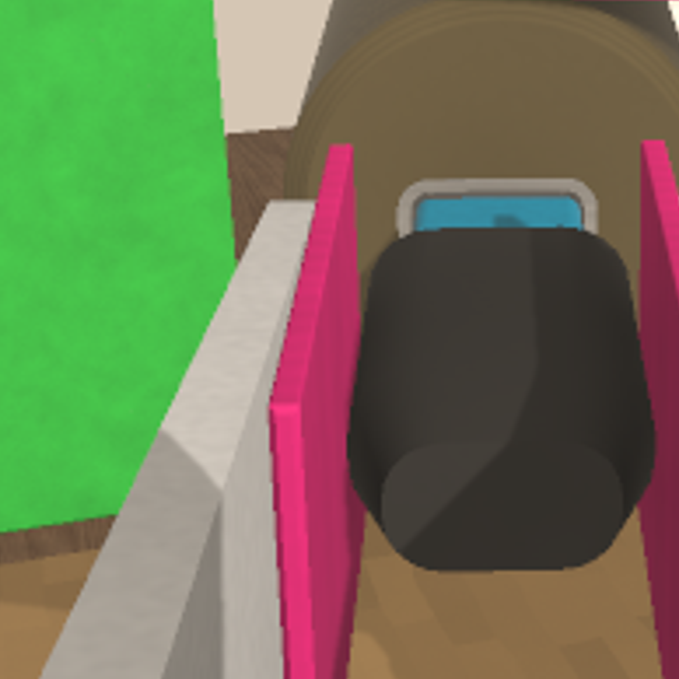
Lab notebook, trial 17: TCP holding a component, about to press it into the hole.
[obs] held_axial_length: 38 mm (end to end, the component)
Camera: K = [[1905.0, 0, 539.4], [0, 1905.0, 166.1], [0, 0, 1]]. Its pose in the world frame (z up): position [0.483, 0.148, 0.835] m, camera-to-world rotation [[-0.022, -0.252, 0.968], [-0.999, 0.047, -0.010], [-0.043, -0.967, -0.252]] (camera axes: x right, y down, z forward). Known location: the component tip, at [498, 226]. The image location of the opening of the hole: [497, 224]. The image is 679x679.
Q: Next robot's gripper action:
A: It's lined up and straight, so push it straight in.
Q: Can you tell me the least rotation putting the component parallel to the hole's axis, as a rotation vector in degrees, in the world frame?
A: [0, 0, 0]
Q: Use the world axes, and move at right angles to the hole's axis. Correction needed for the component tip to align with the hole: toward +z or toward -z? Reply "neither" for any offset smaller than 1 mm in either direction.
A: neither
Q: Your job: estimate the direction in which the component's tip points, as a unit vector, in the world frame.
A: [1.00, 0.00, 0.09]
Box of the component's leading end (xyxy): [416, 195, 580, 256]
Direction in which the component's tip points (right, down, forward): [-0.03, -0.34, 0.94]
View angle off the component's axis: 22°
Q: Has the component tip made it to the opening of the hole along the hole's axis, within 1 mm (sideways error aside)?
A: Yes
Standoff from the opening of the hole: 0.2 mm
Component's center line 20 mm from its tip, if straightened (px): [500, 353]
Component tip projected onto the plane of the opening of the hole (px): [498, 225]
